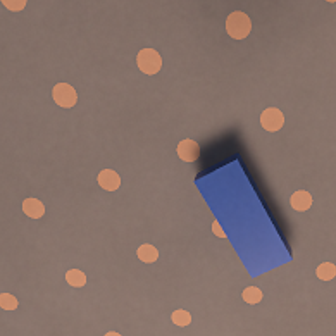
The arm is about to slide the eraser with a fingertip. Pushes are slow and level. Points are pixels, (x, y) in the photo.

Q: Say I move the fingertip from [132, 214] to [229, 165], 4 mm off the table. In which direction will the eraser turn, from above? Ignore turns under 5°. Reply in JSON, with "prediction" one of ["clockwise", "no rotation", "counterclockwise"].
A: {"prediction": "clockwise"}
